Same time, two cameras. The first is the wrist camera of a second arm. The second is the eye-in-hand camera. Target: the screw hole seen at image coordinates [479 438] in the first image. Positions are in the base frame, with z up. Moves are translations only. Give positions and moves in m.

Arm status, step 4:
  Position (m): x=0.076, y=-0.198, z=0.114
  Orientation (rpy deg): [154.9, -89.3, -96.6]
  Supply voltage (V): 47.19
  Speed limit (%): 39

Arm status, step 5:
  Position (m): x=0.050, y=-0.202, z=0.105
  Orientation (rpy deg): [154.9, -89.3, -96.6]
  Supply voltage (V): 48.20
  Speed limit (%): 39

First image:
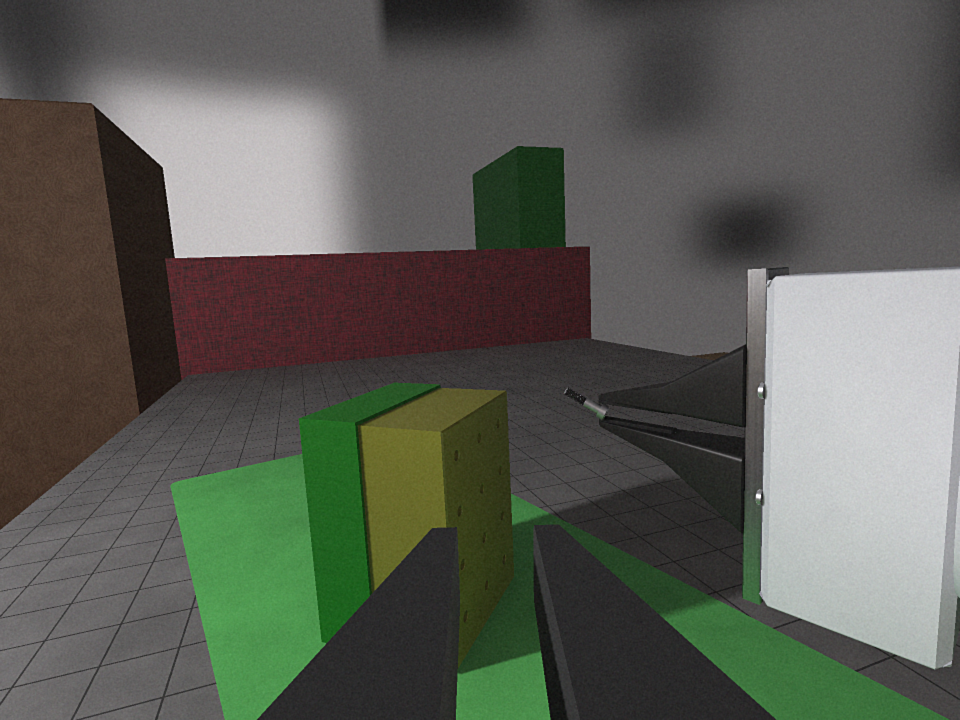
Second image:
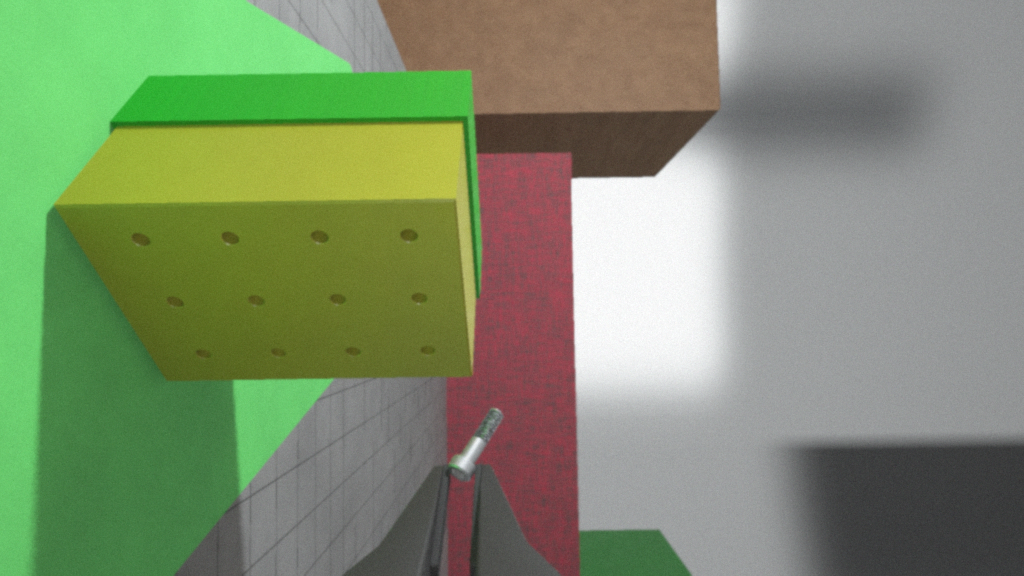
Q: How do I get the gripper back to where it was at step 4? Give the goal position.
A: x=0.076, y=-0.198, z=0.114
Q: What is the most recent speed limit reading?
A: 39%
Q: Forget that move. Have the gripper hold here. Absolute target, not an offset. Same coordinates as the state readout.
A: x=0.050, y=-0.202, z=0.105
